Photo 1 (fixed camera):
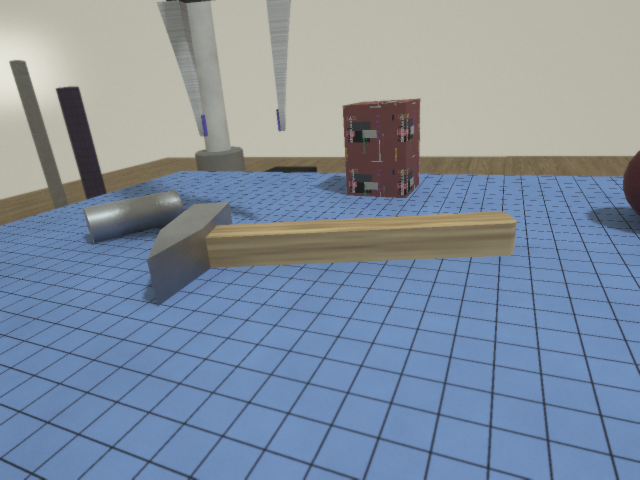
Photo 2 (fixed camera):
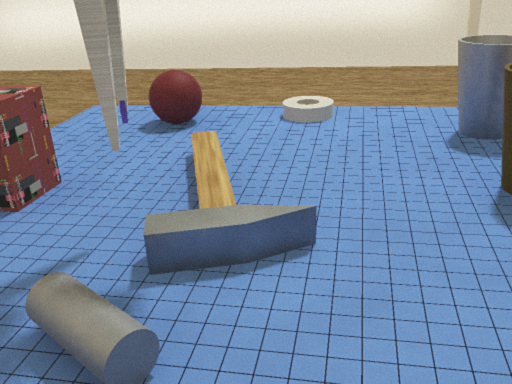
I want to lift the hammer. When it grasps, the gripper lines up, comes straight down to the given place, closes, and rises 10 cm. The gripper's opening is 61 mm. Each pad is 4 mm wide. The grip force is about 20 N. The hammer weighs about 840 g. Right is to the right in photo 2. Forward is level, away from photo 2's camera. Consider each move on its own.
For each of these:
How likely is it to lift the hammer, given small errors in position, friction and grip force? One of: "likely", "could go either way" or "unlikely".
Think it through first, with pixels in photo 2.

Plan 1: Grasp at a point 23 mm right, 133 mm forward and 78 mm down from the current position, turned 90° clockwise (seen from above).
Open fingertips: (157, 171) and (218, 165)
Their height above the table: 9 mm
Way in: a finger hits the hammer at (219, 152).
Answer: unlikely

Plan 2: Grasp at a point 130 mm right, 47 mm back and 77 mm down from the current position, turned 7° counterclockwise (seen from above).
Open fingertips: (296, 235) and (329, 279)
Their height above the table: 10 mm
Way in: a finger hits the hammer at (297, 209).
Answer: unlikely
